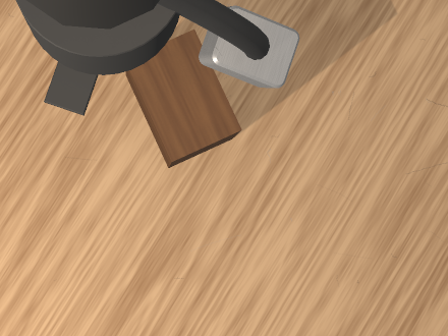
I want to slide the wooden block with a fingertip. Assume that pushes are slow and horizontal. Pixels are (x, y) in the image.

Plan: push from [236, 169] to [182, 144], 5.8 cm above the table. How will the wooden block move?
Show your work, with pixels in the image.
In the image, it goes mostly left.
The center of mass is at [180, 101].
The push's line passes below the center of mass.
Pushing left, below the center of mass, turns it clockwise.
Answer: It slides, and turns clockwise by about 20° (seen from above).
